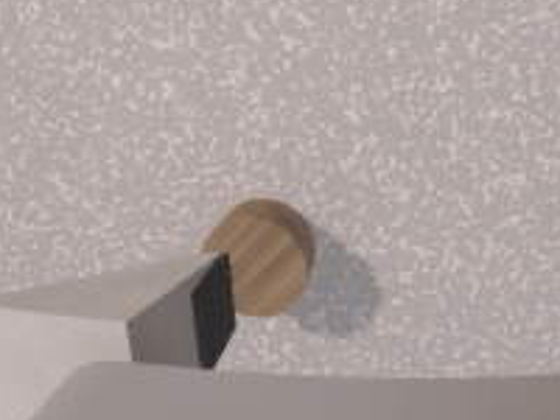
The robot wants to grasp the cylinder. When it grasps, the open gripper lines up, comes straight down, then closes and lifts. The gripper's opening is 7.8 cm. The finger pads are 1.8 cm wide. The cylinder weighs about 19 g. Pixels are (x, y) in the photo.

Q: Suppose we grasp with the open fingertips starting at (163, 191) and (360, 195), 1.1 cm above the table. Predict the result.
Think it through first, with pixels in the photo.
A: Way in: clear.
The fingers overlap it by 1.3 cm from their tips.
They meet a corner or a slope.
That's too steep for friction to hold.
Answer: It slips out as the fingers close.
